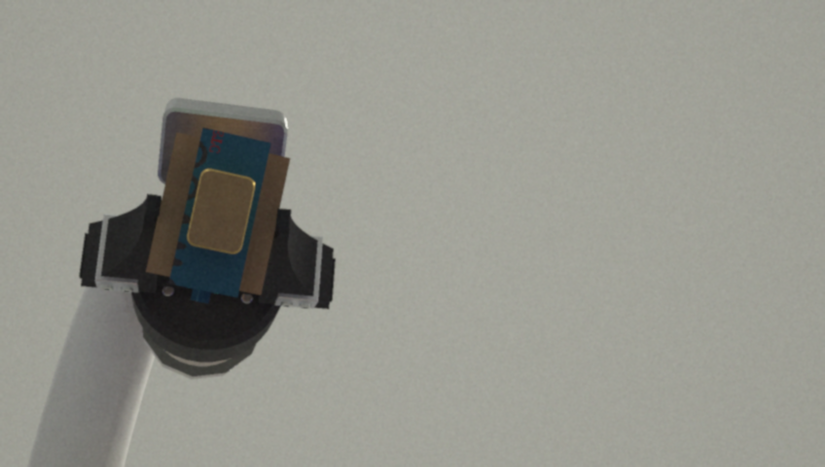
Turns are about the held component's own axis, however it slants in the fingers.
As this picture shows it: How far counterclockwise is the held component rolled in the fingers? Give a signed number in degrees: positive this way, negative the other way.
-6
